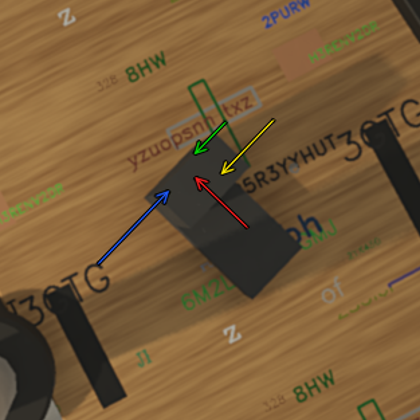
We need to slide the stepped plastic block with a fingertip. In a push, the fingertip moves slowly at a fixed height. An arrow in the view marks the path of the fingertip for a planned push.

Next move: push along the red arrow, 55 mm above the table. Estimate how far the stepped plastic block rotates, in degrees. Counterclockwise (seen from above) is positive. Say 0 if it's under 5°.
0
